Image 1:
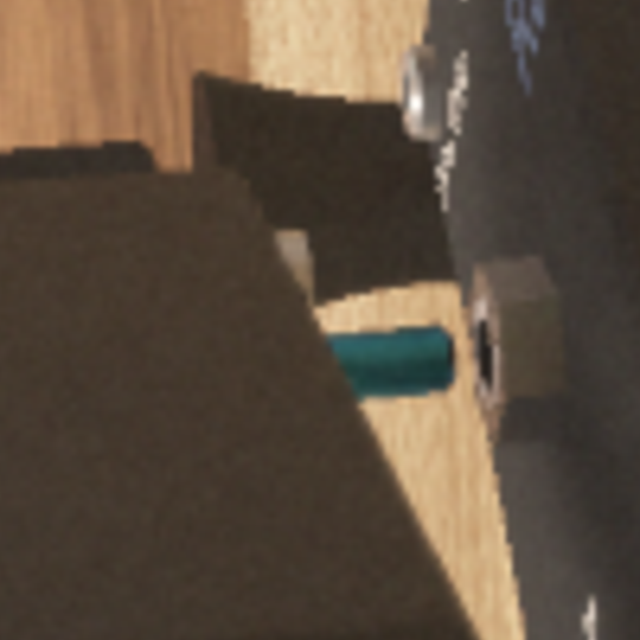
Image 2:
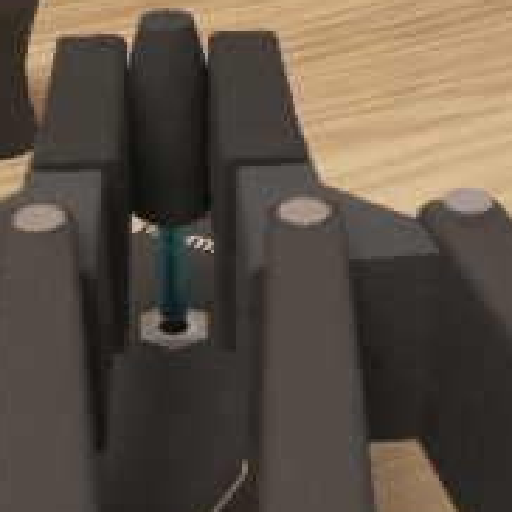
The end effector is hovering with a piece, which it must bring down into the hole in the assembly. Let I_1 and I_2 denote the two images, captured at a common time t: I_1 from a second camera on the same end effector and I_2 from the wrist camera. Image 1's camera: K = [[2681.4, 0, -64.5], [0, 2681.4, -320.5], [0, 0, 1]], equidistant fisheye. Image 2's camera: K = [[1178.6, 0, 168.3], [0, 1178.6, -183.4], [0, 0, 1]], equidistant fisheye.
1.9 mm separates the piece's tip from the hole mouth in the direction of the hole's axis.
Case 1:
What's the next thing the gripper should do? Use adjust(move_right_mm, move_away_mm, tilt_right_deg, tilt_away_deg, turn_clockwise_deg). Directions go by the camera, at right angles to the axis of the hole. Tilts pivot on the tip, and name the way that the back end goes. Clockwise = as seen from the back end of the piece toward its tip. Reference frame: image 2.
adjust(-0.1, 0.1, 0, 0, 0)
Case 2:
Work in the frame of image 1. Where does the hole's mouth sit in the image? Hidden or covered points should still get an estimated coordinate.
(485, 354)
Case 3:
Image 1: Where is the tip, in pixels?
(452, 357)
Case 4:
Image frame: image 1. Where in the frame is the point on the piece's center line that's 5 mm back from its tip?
(365, 366)
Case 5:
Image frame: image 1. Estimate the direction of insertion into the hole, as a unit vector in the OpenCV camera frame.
[1.00, -0.07, 0.00]
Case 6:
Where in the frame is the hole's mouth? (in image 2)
(173, 326)
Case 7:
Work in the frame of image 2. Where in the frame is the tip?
(174, 315)
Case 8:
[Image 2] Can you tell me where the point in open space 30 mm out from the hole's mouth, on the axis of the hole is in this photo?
(168, 139)
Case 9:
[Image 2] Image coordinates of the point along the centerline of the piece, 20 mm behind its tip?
(170, 194)
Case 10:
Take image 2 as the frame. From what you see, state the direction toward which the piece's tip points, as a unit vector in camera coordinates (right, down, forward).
[0.02, 0.98, 0.22]
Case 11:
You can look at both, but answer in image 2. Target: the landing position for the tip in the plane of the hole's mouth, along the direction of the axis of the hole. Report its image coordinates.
(174, 326)
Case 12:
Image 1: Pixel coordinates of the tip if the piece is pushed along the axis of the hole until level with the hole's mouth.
(485, 354)
